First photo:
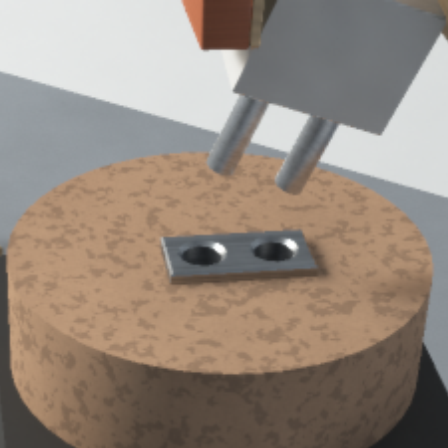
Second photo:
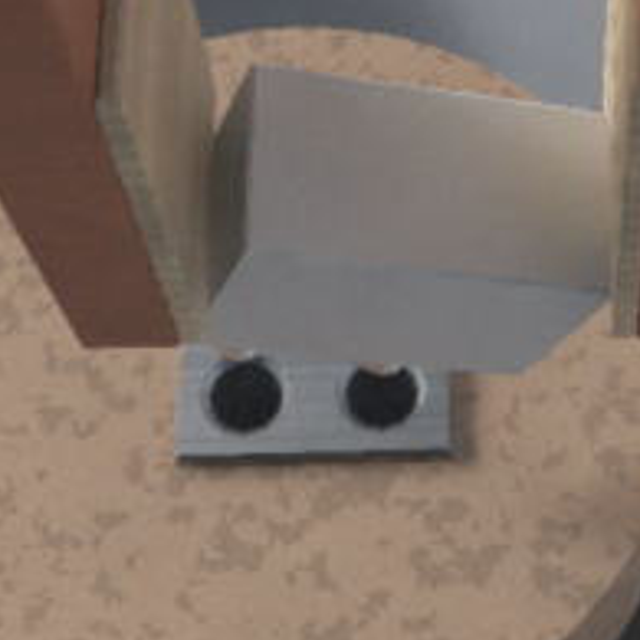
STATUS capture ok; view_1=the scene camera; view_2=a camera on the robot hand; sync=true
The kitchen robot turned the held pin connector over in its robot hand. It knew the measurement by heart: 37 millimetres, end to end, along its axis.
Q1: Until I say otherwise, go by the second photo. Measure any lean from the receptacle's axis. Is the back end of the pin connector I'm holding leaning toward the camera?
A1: Yes.
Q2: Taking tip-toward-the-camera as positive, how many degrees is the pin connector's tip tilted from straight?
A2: -13 degrees
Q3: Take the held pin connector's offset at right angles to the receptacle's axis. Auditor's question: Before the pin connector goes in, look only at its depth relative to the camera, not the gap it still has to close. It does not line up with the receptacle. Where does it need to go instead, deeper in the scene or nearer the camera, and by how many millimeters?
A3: Deeper in the scene, 1.9 mm
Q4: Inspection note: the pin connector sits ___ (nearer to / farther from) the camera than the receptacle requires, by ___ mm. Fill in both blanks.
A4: Nearer to, 1.9 mm
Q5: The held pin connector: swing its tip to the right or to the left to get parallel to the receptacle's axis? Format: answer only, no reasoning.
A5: Right
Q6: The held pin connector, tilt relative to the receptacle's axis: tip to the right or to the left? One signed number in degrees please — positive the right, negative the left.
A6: -17
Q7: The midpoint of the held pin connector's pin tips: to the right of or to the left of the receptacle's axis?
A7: Right
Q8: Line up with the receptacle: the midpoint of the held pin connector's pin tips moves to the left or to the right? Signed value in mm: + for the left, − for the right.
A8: 1.0
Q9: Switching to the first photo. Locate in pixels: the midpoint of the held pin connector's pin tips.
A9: (254, 176)
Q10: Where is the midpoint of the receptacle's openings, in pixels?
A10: (238, 250)
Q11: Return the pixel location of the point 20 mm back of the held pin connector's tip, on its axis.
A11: (310, 70)
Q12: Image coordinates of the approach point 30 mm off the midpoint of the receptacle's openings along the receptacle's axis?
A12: (249, 80)
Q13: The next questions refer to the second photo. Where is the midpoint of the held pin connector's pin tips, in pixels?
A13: (309, 339)
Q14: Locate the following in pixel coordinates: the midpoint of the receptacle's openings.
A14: (313, 391)
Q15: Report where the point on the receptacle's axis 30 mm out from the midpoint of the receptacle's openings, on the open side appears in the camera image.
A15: (263, 235)
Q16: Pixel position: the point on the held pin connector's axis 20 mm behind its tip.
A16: (372, 261)
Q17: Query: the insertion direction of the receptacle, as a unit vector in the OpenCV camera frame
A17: [0.01, 0.36, 0.93]
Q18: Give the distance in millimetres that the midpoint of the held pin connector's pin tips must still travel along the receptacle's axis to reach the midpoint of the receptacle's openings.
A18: 14.4 mm
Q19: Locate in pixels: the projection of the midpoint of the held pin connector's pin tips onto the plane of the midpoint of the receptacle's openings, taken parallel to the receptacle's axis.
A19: (330, 407)
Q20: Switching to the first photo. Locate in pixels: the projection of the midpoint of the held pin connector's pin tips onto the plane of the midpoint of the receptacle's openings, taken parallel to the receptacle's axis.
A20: (248, 254)
